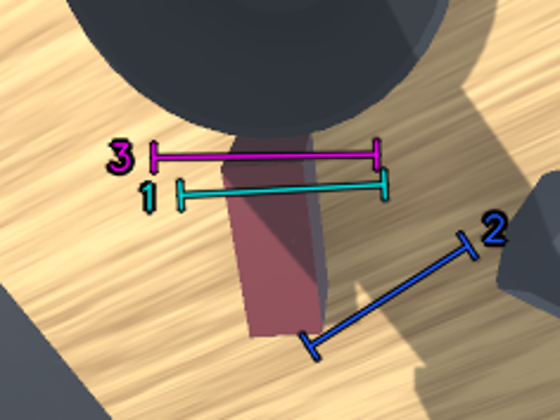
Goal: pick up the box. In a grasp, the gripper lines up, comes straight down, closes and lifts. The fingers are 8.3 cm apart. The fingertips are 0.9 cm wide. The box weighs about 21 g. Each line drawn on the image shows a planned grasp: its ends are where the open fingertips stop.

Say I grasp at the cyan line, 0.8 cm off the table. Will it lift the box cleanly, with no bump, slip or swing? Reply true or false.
true
